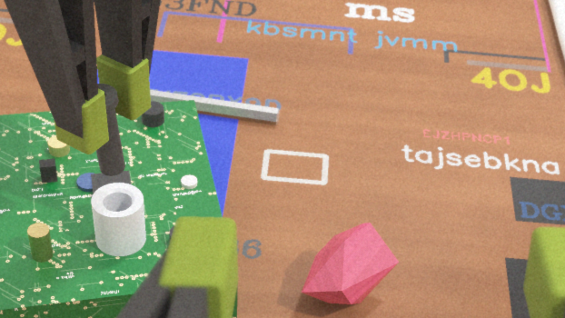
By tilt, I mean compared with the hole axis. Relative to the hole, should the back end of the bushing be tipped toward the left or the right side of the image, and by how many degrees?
Toward the right side, 3.7 degrees
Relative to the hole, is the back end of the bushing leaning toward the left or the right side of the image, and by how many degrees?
Toward the left side, 3.7 degrees
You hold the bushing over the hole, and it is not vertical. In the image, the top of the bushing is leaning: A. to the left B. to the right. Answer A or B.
A
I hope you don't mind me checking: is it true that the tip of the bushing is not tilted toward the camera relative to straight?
Yes
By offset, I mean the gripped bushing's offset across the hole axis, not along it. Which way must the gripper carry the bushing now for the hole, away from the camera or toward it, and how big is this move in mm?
Toward the camera, 3 mm.
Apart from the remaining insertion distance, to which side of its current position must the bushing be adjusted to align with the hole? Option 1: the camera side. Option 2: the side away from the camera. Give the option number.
1
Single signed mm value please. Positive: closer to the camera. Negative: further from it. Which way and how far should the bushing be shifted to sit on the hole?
3
